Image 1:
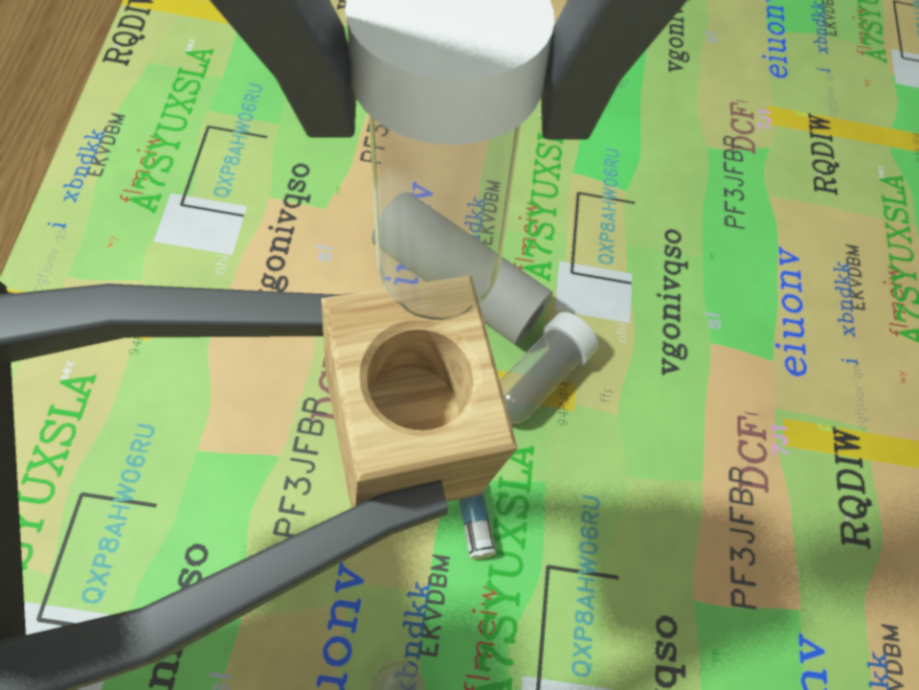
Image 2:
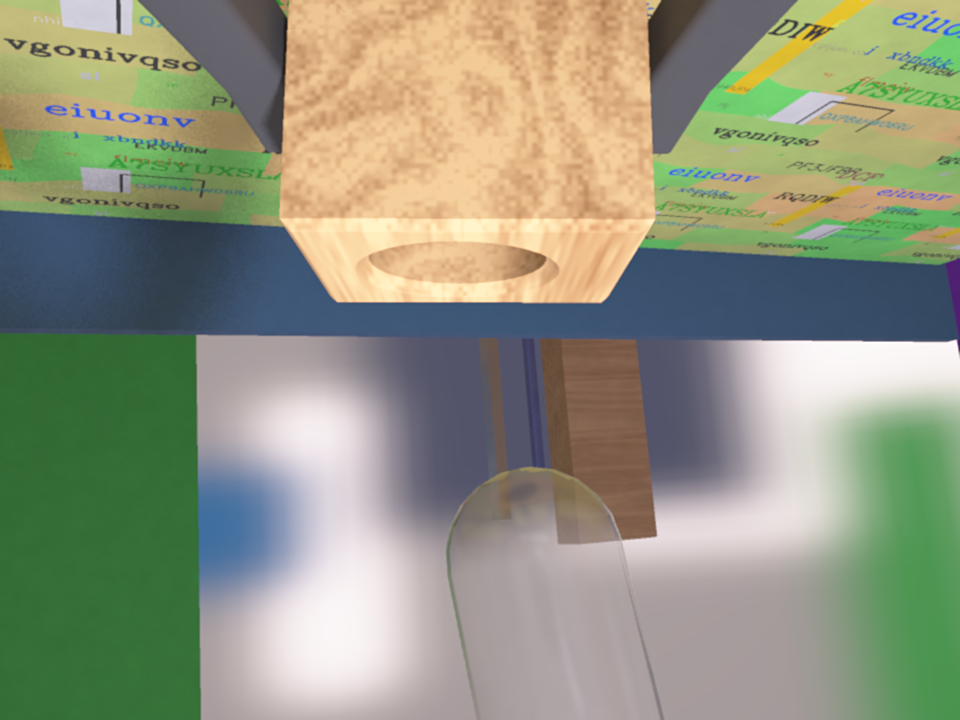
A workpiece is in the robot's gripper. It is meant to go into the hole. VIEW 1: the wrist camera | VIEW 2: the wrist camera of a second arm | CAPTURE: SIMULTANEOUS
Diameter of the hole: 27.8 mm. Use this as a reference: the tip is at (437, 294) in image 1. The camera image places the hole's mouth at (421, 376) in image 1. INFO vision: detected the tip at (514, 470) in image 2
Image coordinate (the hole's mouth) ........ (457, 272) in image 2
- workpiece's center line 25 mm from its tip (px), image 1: (440, 221)
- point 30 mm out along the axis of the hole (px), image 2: (456, 466)
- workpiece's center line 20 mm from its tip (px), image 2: (544, 603)
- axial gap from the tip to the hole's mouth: 30.5 mm
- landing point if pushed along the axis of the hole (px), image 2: (513, 277)
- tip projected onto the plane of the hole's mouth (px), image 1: (424, 343)

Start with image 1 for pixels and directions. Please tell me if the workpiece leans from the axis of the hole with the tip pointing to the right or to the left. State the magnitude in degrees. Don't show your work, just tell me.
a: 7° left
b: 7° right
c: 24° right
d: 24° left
b

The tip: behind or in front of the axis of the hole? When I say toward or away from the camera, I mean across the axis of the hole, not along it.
behind

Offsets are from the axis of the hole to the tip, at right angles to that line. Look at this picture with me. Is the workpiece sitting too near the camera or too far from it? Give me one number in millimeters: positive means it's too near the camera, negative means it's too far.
-9.1 mm

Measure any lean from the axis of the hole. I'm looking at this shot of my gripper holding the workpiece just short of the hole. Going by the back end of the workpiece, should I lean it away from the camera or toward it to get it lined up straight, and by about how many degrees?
Toward the camera, 10°

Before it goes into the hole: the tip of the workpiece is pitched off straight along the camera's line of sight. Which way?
Toward the lens
